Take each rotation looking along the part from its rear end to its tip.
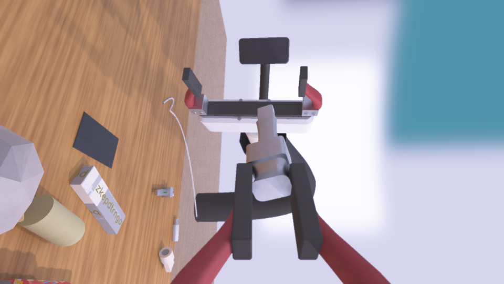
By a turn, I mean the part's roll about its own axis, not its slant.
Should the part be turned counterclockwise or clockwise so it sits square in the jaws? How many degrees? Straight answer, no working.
19° clockwise
